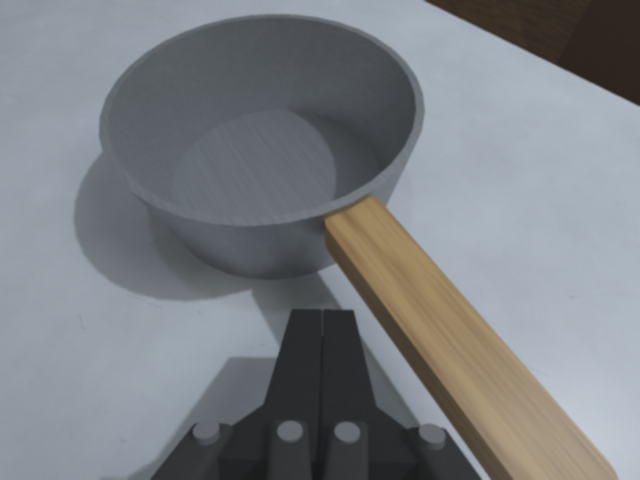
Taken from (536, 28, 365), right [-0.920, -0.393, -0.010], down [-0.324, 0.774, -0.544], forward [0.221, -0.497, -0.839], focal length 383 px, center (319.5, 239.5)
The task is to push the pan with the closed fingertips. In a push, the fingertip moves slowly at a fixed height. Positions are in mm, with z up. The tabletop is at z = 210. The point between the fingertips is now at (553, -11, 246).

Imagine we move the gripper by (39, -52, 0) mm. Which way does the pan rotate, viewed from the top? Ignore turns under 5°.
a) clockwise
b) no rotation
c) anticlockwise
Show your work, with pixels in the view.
The push goes from (322, 331) to (283, 182).
In the view, it goes mostly up.
The center of mass is at (279, 163). Projected to the push's height, it's at (276, 137).
The push's line passes through the center of mass.
Pushing up, through the center of mass, slides it with almost no turn.
Answer: b

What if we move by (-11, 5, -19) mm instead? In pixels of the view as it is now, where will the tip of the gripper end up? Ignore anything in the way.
(347, 374)
